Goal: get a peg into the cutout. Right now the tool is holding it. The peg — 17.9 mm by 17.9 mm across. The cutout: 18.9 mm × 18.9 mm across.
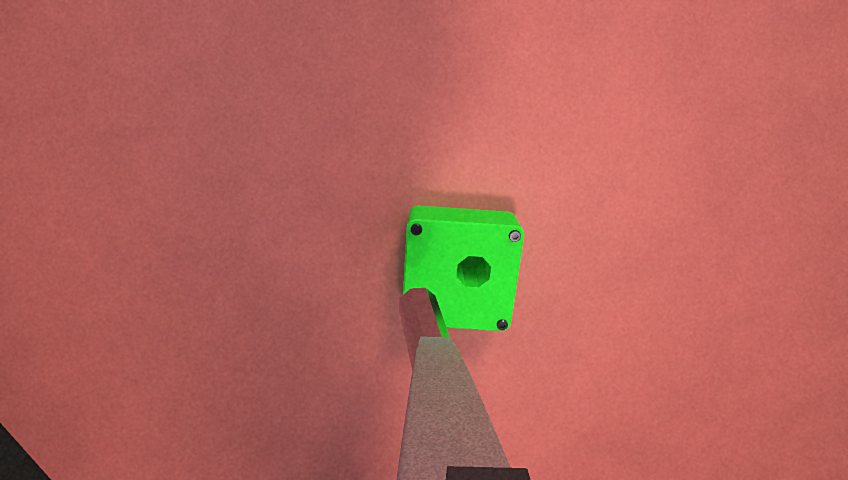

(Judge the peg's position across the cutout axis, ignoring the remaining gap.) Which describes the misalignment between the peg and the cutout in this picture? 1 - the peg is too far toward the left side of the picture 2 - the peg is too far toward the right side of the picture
1

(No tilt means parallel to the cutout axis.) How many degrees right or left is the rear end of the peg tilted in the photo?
11° right.

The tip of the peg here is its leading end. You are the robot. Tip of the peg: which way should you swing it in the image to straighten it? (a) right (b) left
a

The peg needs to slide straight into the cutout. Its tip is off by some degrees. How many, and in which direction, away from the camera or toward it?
11 degrees, toward the camera.
